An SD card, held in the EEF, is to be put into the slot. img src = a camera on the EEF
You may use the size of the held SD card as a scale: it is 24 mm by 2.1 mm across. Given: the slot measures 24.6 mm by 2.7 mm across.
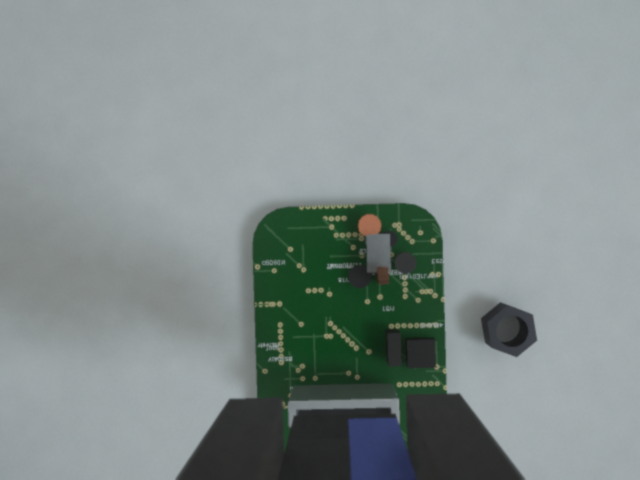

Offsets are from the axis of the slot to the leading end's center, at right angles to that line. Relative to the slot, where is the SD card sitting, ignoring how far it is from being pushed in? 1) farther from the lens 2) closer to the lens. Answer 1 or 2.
2

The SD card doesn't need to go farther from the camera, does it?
Yes, it does.

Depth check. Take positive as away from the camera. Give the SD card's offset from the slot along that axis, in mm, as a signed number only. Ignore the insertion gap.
-2.8
